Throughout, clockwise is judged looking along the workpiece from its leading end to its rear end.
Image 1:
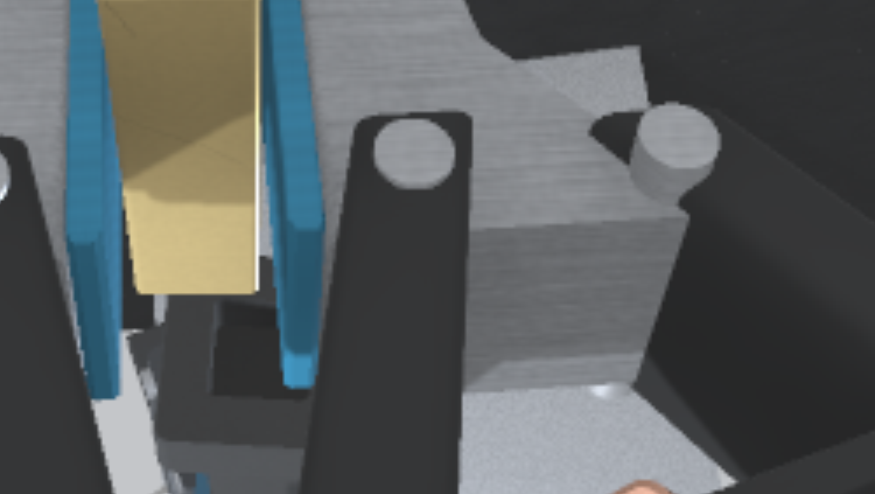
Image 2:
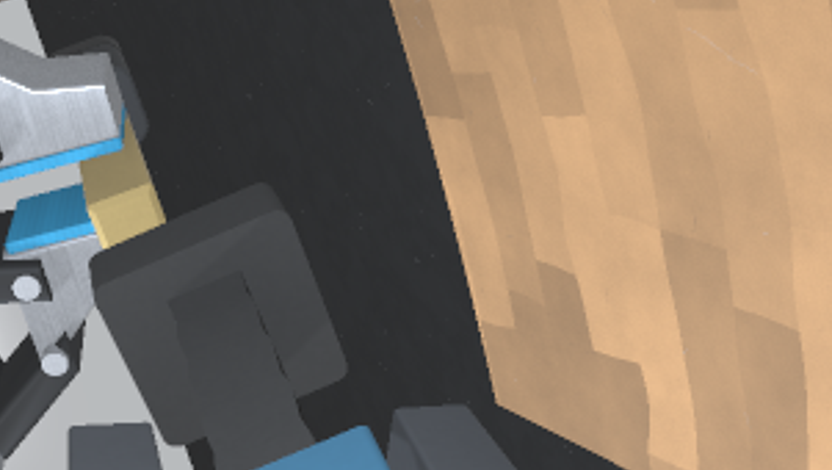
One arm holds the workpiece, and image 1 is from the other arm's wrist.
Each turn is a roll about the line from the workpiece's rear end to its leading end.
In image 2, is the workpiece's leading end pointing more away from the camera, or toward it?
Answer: Away
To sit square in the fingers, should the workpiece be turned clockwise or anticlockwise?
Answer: Anticlockwise
